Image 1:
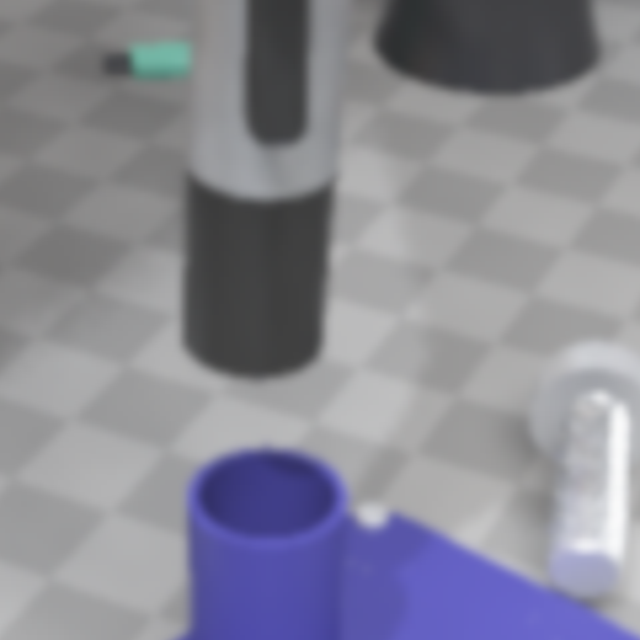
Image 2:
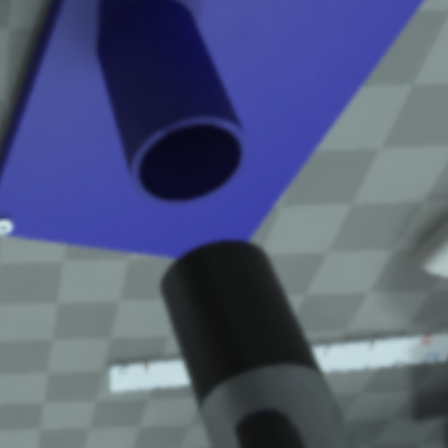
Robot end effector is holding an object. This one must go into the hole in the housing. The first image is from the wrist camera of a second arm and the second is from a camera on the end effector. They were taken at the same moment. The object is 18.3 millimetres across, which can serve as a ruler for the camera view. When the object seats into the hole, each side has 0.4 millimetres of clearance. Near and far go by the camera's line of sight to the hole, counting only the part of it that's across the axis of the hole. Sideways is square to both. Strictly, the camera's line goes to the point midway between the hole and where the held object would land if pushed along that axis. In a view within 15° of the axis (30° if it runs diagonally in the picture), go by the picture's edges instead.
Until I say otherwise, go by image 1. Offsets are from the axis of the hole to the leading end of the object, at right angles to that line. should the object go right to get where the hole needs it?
yes

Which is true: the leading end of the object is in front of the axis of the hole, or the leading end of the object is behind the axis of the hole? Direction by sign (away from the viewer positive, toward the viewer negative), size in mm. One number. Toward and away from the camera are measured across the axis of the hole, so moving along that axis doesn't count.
-1.7

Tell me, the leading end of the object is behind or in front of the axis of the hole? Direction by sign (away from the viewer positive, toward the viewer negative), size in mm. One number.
-1.7

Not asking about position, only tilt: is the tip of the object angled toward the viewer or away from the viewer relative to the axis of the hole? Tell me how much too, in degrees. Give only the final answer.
1° toward

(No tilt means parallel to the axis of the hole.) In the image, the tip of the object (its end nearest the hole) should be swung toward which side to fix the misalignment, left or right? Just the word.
right

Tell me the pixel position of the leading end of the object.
(252, 342)

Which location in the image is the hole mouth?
(267, 495)

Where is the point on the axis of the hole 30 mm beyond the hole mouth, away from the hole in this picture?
(270, 309)

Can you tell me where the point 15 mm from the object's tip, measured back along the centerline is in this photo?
(257, 239)

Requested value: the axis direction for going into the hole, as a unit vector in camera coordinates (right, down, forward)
[0.00, 0.79, 0.62]

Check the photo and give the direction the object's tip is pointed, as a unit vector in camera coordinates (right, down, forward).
[-0.03, 0.80, 0.60]

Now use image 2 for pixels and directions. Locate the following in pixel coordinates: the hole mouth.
(189, 164)

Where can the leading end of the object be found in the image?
(214, 276)

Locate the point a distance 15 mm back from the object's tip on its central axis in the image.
(241, 345)

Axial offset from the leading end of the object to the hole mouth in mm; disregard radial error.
26.1 mm

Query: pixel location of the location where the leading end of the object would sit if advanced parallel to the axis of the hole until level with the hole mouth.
(179, 175)

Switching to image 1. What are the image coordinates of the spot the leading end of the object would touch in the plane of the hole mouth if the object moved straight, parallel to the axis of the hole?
(250, 502)
